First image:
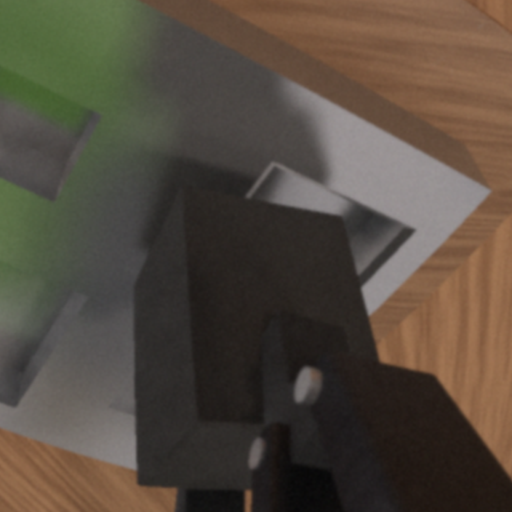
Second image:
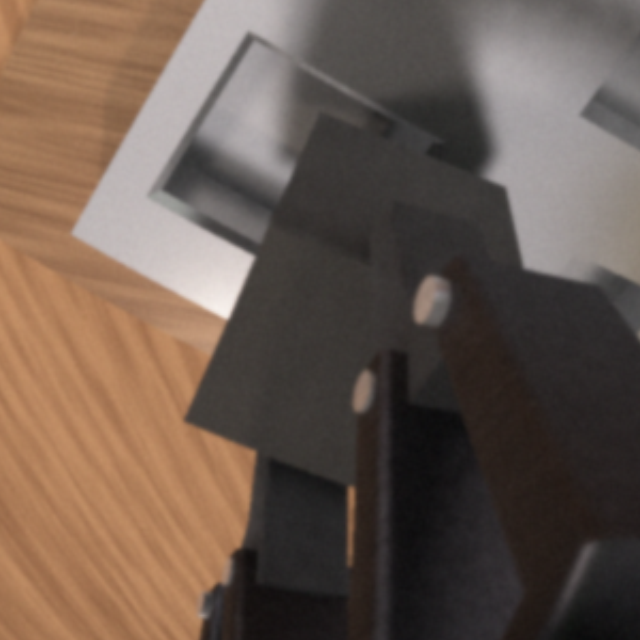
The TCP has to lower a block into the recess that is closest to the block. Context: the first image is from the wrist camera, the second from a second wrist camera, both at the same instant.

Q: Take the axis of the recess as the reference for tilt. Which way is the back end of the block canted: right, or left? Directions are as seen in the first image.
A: It's canted right.
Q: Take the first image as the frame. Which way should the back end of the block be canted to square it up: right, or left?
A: It should be canted left.
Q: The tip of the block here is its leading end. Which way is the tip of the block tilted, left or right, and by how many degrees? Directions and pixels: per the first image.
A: Left, 2 degrees
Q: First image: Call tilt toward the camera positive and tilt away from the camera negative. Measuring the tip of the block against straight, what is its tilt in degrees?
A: +11°
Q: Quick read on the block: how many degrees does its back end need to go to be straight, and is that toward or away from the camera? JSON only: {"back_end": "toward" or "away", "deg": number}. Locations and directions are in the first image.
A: {"back_end": "toward", "deg": 11}
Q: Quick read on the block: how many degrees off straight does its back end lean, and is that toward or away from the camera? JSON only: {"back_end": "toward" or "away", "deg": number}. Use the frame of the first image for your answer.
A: {"back_end": "away", "deg": 11}
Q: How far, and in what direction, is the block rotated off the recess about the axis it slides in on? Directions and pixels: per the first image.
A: 10 degrees counterclockwise
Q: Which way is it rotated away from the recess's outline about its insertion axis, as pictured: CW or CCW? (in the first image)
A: CCW
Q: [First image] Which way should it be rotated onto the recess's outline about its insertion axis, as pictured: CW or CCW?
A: CW
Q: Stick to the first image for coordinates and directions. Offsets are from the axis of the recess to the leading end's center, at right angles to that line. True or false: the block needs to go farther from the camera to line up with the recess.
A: True
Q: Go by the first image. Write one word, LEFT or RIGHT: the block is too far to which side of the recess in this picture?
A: LEFT
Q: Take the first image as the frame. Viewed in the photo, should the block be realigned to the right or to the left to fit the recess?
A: Right
